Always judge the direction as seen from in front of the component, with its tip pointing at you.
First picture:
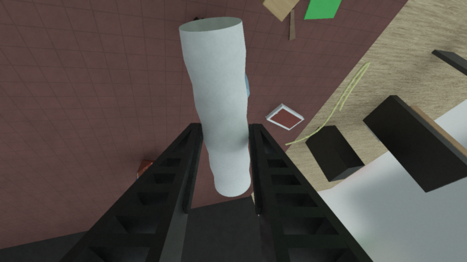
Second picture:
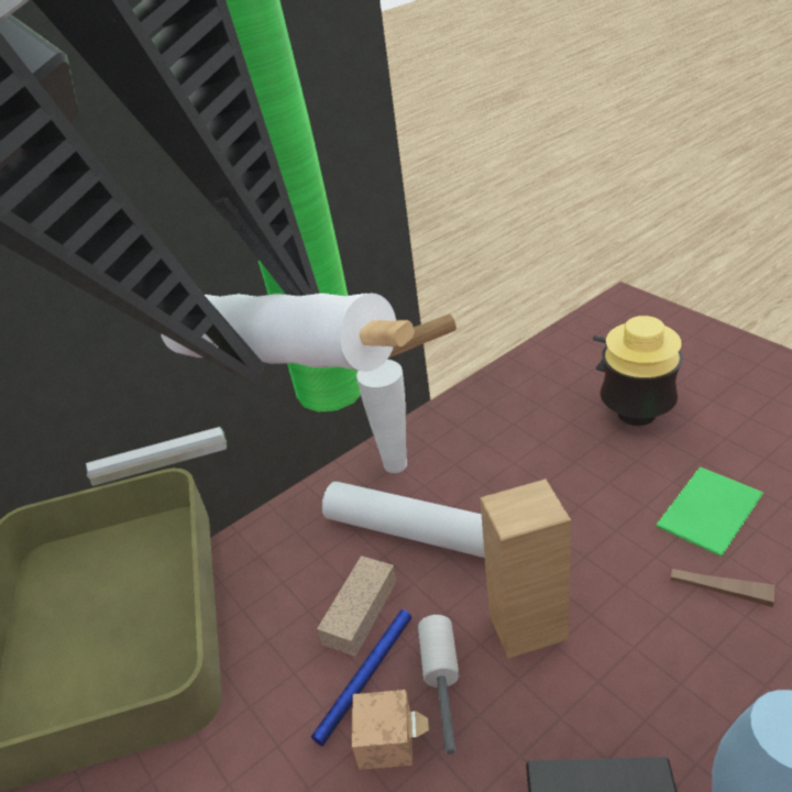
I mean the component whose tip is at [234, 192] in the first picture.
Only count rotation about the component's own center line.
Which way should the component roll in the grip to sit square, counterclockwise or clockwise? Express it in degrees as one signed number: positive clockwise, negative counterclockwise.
-17
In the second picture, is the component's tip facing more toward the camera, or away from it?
Toward
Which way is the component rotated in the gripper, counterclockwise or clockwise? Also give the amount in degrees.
17 degrees clockwise
